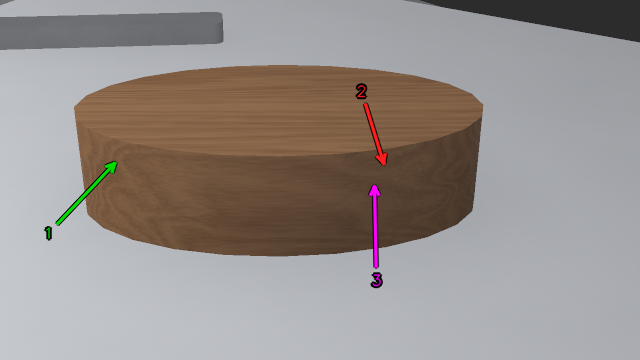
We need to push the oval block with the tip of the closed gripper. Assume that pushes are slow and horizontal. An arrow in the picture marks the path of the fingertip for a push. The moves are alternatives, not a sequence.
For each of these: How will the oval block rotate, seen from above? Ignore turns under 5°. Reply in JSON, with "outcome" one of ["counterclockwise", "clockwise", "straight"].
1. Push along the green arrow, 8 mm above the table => {"outcome": "clockwise"}
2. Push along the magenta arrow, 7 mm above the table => {"outcome": "counterclockwise"}
